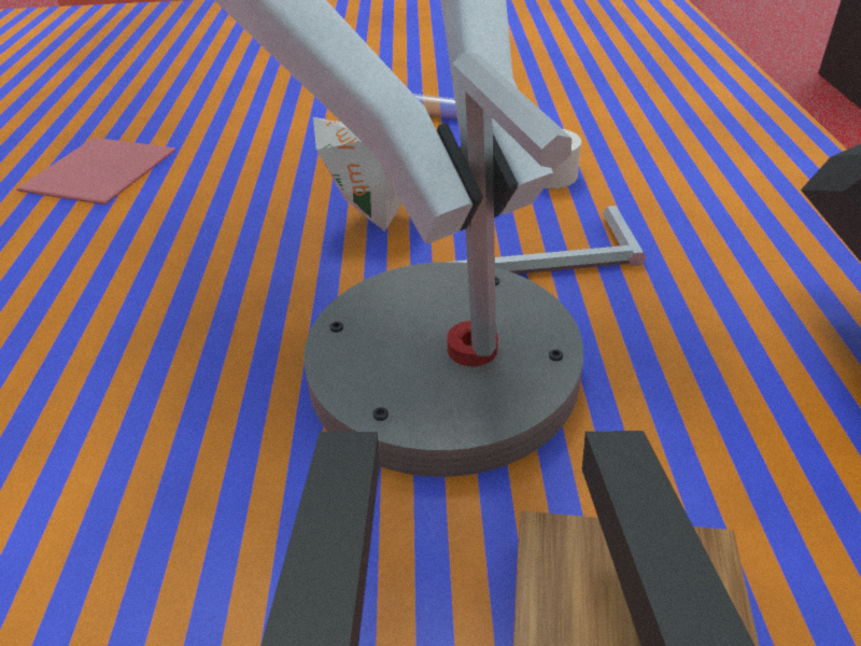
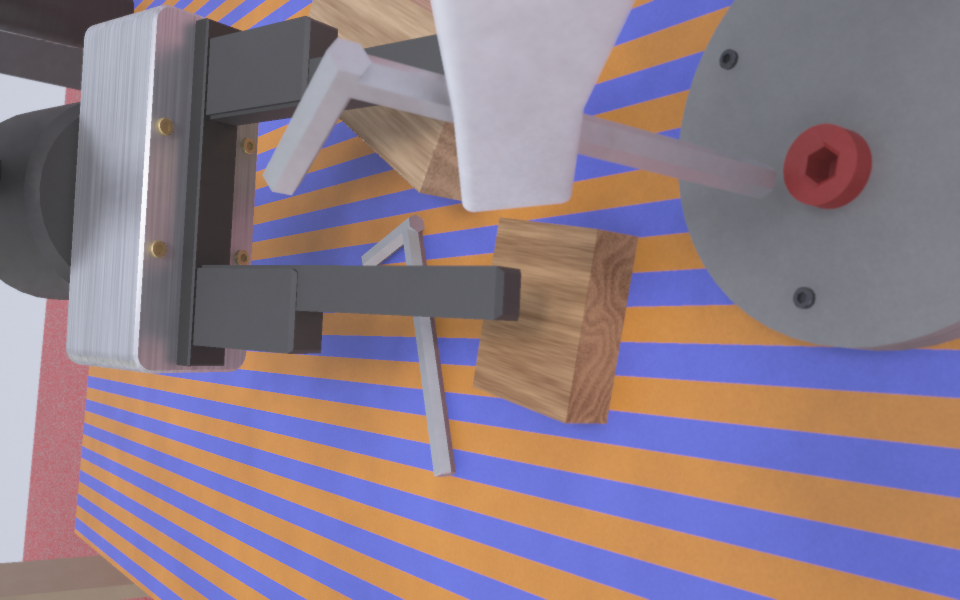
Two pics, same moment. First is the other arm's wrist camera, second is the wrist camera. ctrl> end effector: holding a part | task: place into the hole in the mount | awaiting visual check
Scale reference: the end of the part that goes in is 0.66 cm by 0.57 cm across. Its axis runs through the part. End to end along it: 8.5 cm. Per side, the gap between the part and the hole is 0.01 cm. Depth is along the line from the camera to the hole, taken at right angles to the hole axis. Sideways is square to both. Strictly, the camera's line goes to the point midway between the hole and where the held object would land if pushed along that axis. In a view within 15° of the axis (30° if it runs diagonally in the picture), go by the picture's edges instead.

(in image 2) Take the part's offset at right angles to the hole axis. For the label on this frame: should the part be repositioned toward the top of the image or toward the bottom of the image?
Top
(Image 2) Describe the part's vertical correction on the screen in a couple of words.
Move it up
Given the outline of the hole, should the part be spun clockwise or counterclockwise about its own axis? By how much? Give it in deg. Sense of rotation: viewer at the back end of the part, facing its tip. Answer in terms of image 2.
2° clockwise
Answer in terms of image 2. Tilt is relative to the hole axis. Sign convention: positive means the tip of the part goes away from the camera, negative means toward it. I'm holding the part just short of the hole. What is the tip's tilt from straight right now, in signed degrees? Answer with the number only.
-9
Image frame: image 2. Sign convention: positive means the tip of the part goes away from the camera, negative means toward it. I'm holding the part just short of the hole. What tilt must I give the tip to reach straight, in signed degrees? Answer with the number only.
9
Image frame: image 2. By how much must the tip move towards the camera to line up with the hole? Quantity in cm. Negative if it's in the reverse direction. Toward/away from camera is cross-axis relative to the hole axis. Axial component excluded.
0.72
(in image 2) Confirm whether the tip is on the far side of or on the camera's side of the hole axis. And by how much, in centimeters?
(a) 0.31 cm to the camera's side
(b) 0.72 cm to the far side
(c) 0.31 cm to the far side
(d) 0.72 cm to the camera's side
b
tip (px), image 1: (484, 348)
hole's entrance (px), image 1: (472, 336)
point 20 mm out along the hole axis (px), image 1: (472, 280)
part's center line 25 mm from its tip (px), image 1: (481, 284)
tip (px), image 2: (765, 181)
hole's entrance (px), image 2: (818, 164)
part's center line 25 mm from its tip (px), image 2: (657, 153)
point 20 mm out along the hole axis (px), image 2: (748, 142)
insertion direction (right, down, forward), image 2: [0.80, 0.09, 0.59]
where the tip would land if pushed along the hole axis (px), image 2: (775, 184)
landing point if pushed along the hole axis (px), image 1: (484, 357)
